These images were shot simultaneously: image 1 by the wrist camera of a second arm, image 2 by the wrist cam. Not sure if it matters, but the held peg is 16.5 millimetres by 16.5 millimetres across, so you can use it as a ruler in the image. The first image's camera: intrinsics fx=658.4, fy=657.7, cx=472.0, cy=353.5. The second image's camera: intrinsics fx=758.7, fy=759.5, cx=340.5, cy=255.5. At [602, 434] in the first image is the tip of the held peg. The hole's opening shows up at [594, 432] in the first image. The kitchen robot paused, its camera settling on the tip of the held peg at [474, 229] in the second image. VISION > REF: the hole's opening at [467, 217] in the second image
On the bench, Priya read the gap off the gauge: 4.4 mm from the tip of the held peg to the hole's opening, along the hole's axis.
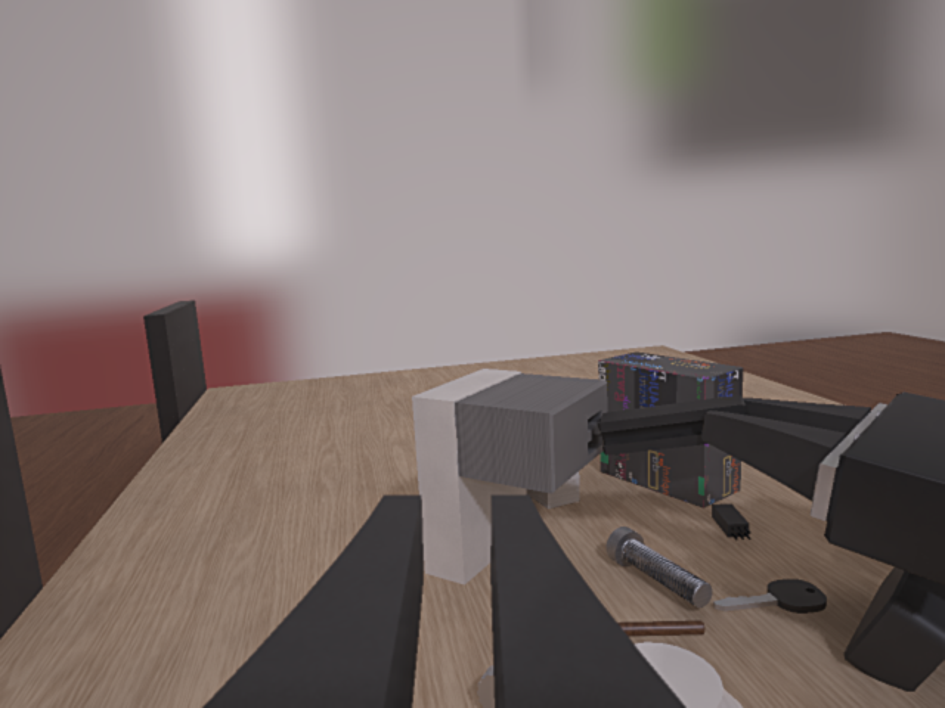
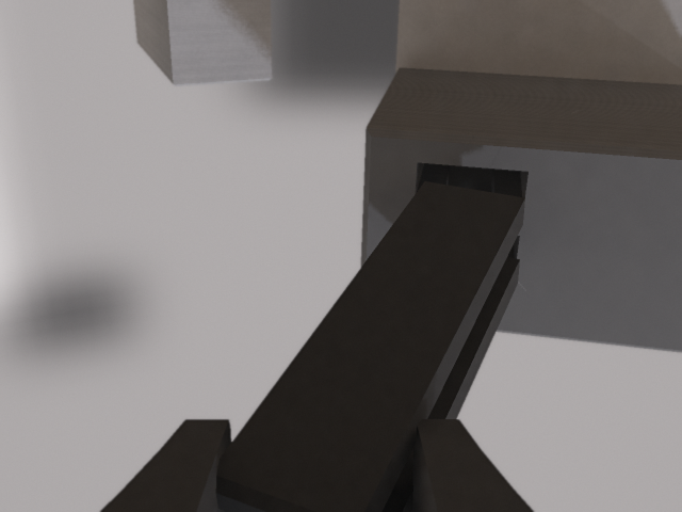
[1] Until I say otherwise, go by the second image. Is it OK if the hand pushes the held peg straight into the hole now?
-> Not yet. Tilt the held peg's back end 15° right and 10° toward the camera, pivoting on its tip. Move the held peg 1.3 mm left. Then guide it straight in.
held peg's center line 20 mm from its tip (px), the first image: [643, 429]
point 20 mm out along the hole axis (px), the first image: [634, 437]
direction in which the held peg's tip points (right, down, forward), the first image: [-0.93, 0.16, 0.34]
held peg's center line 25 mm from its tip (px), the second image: [422, 318]
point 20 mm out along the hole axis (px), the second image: [462, 269]
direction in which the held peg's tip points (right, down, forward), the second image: [0.42, -0.53, 0.73]
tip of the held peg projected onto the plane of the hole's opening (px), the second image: [474, 219]
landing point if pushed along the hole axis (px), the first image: [593, 432]
